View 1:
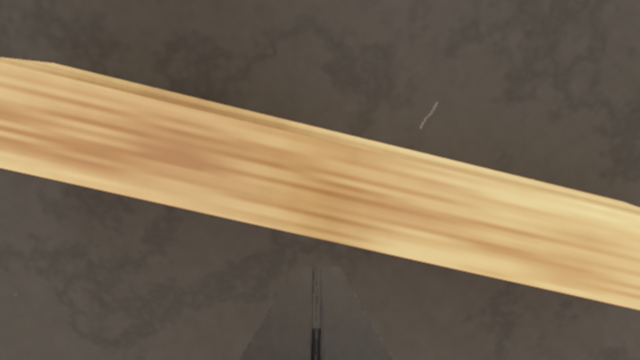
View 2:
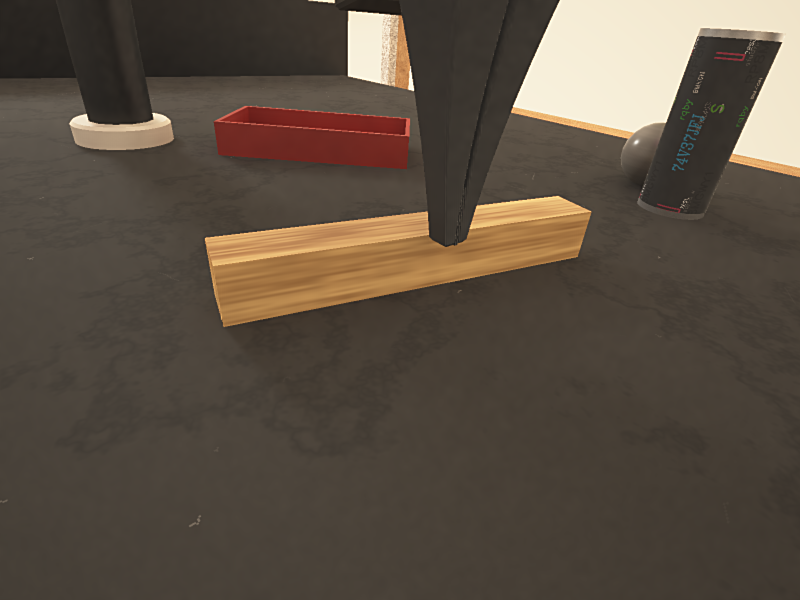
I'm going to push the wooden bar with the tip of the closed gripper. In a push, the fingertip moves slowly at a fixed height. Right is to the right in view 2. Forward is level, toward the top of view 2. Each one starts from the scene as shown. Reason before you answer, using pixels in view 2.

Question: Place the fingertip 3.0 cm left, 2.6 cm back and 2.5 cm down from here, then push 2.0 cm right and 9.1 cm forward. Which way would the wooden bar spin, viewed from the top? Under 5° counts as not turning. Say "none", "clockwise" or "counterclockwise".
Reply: Center of mass: (422, 249)
Path: (381, 309) to (417, 233)
Looking along the push, its line passes 0.9 cm left of the center of mass.
Pushing on the left turns it clockwise.
Answer: clockwise

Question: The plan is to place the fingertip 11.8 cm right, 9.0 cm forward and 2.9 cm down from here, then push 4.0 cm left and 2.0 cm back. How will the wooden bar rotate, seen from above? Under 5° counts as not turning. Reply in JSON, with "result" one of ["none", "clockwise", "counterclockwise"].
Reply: Center of mass: (422, 249)
Path: (596, 235) to (549, 243)
The line of the push goes through the center of mass.
That leaves almost no lever to turn it.
Answer: {"result": "none"}

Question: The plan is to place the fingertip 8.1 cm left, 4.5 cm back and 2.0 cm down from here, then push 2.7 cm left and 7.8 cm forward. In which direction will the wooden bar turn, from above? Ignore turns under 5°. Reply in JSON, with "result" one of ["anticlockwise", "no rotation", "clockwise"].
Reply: Center of mass: (422, 249)
Path: (260, 317) to (248, 236)
Looking along the push, its line passes 9.1 cm left of the center of mass.
Pushing on the left turns it clockwise.
Answer: {"result": "clockwise"}

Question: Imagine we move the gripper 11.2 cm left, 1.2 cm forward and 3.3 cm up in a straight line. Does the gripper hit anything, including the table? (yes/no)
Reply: Path of the gripper's tip: (447, 241) to (214, 150)
Height above the table: 3.3 cm to 6.6 cm
Nothing is in the way.
Answer: no

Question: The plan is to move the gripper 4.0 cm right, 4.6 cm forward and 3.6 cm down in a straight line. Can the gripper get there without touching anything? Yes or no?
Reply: Path of the gripper's tip: (447, 241) to (497, 266)
Height above the table: 3.3 cm to -0.3 cm
After 1.8 cm, a finger hits the wooden bar at (466, 229).
Answer: No

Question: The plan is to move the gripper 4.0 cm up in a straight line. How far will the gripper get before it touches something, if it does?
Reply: Path of the gripper's tip: (447, 241) to (458, 158)
Height above the table: 3.3 cm to 7.3 cm
Nothing is in the way.
Answer: All the way

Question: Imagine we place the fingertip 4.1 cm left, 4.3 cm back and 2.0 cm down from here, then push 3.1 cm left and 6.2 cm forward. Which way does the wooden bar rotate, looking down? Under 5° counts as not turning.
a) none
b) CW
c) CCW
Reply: Center of mass: (422, 249)
Path: (355, 319) to (309, 252)
Looking along the push, its line passes 5.9 cm left of the center of mass.
Pushing on the left turns it clockwise.
Answer: b
